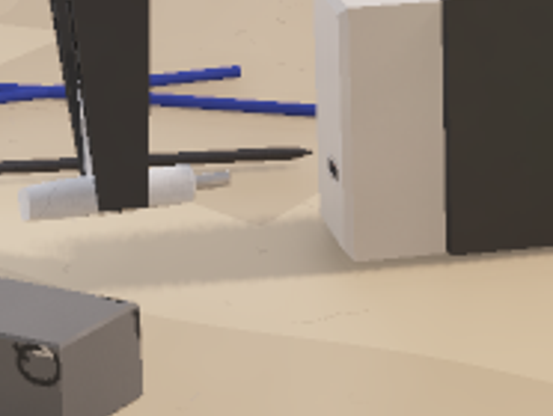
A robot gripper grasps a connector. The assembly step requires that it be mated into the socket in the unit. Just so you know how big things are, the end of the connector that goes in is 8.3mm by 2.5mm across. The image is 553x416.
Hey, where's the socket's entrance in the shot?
[333, 169]
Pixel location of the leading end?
[226, 179]
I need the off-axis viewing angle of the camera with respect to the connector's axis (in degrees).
77.1
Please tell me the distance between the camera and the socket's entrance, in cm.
52.4 cm
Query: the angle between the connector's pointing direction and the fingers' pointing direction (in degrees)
92.0
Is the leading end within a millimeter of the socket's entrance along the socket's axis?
No
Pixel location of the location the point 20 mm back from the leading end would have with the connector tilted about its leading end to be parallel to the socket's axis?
[114, 189]
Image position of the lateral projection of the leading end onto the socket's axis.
[226, 179]
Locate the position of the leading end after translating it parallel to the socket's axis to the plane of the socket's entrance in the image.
[333, 169]
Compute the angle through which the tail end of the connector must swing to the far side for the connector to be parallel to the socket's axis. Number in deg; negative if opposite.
4.5
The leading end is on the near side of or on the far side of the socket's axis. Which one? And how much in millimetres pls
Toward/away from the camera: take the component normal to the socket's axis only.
Unclear from this view: somewhere between 6.0 mm to the near side and 6.0 mm to the far side. A closer look or another angle would help.
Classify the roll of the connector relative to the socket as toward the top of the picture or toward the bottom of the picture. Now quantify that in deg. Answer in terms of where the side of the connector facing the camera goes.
Can't tell exactly from this view: probably between 46.0° up and 16.0° up. A closer look or another angle would help.
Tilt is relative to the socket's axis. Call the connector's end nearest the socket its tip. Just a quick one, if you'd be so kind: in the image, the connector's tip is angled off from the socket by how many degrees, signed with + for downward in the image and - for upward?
-1.9°
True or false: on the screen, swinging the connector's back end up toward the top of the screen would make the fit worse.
False
